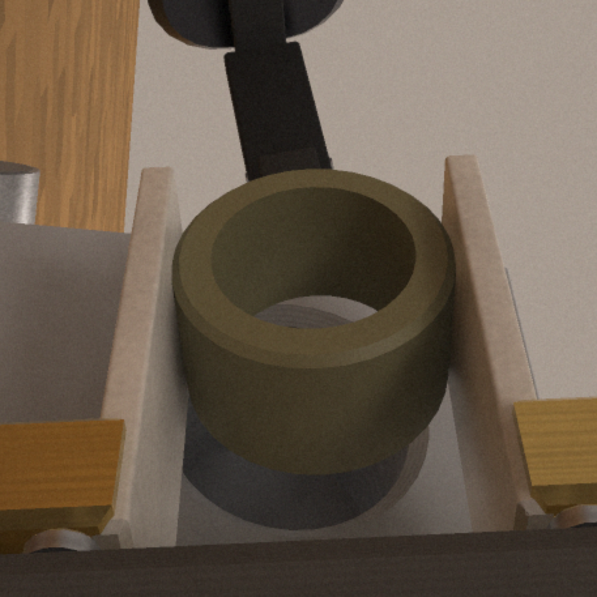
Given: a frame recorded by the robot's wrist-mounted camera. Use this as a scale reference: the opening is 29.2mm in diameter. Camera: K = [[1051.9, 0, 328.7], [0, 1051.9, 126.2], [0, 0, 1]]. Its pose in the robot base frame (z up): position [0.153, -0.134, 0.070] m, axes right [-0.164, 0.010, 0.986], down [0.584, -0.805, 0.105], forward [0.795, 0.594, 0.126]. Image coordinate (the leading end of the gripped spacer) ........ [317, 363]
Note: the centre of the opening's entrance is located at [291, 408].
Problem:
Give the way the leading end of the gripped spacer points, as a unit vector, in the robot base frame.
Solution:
[0.94, -0.30, 0.18]

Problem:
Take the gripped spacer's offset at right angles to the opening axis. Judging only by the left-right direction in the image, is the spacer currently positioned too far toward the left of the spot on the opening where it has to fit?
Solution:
No

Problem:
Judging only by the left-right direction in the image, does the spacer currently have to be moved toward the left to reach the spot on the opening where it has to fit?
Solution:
Yes

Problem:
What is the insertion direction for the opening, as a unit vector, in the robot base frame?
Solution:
[0.96, -0.29, 0.00]

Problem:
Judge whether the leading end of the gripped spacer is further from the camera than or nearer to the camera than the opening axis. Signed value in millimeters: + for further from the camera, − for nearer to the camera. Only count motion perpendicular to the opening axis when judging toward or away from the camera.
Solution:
-3.2

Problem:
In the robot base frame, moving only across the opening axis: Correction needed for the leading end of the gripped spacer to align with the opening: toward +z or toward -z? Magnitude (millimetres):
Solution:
-z, 1.1 mm

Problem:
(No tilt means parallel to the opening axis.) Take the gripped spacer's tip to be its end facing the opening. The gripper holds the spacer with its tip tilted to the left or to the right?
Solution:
The tip is tilted to the right.

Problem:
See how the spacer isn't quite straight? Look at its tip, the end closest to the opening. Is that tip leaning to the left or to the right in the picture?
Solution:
Right

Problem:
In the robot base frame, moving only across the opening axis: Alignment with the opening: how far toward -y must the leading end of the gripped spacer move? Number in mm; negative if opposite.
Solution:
-3.4
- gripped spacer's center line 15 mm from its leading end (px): [313, 262]
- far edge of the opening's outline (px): [311, 319]
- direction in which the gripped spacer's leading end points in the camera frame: [0.02, 0.81, 0.59]
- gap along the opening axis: 12.4 mm
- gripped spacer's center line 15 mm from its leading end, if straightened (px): [340, 264]
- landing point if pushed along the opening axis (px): [301, 433]
